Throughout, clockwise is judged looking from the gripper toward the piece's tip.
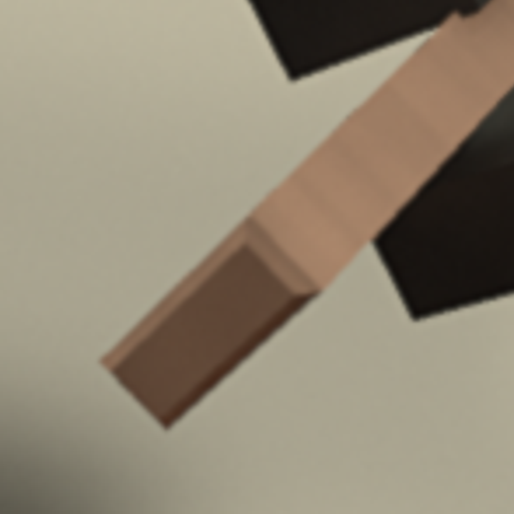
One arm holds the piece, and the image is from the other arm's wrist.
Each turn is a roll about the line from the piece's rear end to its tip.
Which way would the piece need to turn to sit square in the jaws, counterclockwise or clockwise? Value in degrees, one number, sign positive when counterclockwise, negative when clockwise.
21
